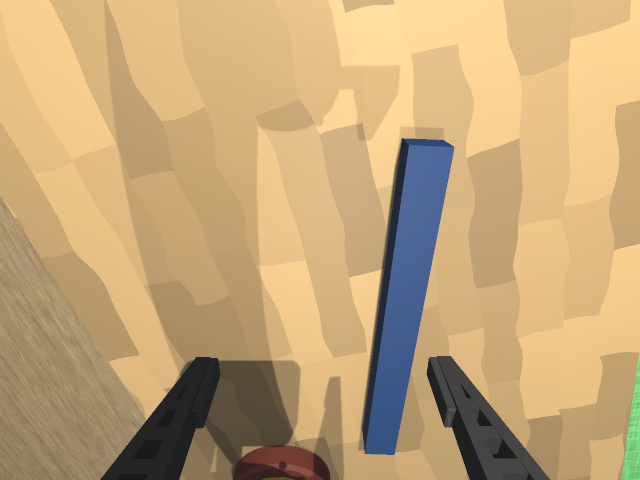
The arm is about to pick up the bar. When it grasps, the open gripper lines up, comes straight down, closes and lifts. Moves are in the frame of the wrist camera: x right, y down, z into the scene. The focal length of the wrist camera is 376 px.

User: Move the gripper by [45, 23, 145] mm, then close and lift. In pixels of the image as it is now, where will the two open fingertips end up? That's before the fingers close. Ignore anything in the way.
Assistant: [341, 328] and [432, 327]

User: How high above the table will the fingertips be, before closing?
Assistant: 14 mm

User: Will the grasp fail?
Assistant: No.

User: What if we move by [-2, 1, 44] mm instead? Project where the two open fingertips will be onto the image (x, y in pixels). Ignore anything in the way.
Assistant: [243, 332] and [393, 331]

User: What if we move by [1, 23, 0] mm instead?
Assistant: [221, 440] and [429, 439]
